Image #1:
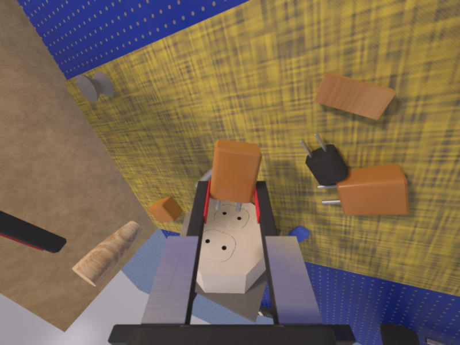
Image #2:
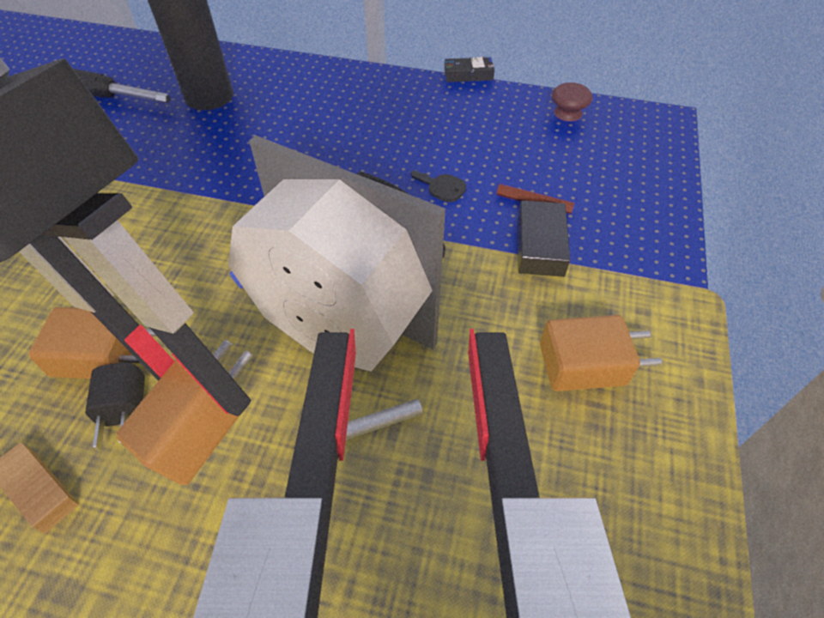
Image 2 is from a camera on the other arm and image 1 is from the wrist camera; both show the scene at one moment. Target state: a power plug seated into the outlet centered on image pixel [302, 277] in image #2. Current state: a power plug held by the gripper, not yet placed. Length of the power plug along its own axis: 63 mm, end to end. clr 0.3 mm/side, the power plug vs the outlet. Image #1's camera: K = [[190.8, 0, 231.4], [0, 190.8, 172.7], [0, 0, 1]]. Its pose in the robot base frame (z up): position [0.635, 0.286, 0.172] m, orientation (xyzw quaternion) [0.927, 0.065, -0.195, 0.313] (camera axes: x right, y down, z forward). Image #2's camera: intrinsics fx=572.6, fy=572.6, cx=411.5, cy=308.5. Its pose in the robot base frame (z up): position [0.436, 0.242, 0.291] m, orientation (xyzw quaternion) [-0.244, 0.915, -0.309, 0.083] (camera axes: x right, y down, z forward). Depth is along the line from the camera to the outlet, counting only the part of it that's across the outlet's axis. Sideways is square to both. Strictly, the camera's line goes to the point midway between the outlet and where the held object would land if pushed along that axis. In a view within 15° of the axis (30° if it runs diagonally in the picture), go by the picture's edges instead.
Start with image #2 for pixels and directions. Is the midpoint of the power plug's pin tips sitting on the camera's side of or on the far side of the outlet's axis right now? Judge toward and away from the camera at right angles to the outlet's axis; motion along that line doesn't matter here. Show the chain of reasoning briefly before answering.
Image #2: tip at x=238, y=347, outlet at x=302, y=277
Image #1: tip at x=227, y=210, outlet at x=215, y=244
Let g be the gap along the axis, d the offset away from image #2's camera, and s the offset to the right in image #2
s ≈ 0.0 mm
In image #2 it looks 44.6 mm out along the axis: 0.89 g + 0.46 d = 44.6
In image #1 it looks 14.0 mm across the axis (right is positive): 0.91 d - 0.42 s = 14.0
Solving: g = 42.2 mm, d = 15.4 mm
Answer: far side

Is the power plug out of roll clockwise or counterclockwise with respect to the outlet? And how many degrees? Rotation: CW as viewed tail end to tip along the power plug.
counterclockwise, 24°

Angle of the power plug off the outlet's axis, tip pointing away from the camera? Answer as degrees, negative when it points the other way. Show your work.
If it were straight, the power plug would be seen about 72° from end-on
It's seen about 85° from end-on
Its tail end leans 85 - 72 = 13° away from the camera, so its tip points towards the camera
Answer: -13
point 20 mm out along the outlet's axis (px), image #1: x=214, y=232
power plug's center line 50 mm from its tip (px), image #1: x=236, y=160
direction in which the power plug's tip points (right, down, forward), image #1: [-0.14, 0.88, 0.44]
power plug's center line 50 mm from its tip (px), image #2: x=168, y=437
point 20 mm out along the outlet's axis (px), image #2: x=276, y=305
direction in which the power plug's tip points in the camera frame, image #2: [0.54, -0.78, 0.31]
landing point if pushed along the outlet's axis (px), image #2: x=292, y=287
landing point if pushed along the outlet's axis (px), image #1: x=228, y=237

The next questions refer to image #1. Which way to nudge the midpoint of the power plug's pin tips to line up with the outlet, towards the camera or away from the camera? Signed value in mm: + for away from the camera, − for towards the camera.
-7.3

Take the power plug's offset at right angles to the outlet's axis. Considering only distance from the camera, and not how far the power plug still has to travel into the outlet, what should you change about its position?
Move it closer to the camera

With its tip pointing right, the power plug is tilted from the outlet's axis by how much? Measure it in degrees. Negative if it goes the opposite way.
-9

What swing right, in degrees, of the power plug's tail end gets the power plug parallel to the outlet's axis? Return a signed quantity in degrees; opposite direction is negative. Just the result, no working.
-9
